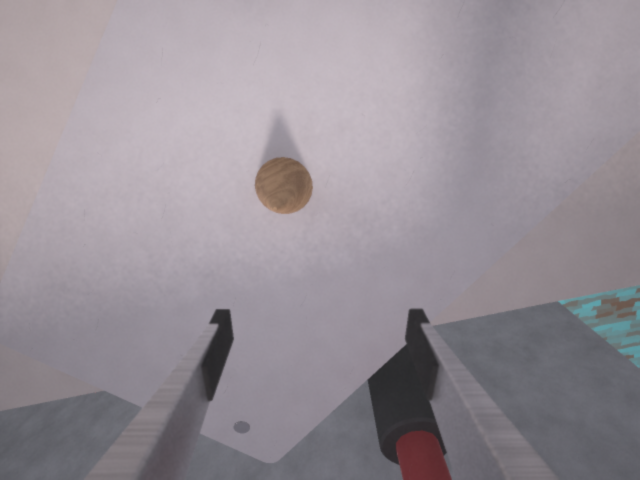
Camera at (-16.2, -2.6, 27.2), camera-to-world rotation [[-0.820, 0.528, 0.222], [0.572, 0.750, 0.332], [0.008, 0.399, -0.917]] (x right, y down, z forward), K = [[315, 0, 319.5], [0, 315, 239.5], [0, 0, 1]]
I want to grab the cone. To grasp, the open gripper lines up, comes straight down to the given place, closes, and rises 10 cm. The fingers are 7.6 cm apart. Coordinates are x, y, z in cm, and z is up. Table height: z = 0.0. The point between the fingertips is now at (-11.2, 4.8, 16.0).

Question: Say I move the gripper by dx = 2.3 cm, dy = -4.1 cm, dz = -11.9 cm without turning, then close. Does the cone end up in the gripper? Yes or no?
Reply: Yes

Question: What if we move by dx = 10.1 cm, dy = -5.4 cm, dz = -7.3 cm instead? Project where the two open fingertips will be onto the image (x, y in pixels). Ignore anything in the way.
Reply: (89, 270) and (205, 270)

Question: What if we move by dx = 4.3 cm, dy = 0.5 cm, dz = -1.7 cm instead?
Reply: (185, 348) and (330, 348)

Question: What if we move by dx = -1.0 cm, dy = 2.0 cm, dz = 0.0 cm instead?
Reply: (279, 343) and (448, 342)

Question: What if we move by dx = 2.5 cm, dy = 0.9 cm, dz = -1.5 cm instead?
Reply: (214, 339) and (364, 339)

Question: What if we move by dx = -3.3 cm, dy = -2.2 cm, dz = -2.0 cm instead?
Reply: (266, 229) and (435, 229)

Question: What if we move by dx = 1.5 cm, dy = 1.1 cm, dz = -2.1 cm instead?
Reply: (235, 324) and (381, 324)

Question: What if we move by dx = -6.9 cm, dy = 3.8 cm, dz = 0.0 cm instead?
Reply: (413, 307) and (590, 307)
